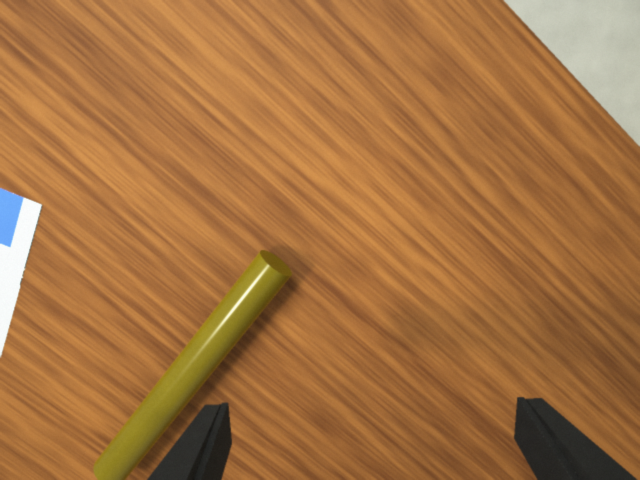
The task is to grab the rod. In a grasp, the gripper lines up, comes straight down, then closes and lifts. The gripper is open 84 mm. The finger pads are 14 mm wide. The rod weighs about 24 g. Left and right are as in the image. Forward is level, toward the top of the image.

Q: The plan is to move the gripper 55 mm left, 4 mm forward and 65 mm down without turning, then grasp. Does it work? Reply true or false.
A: true

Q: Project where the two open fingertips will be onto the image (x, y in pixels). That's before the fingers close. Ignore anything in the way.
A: (131, 318) and (327, 313)
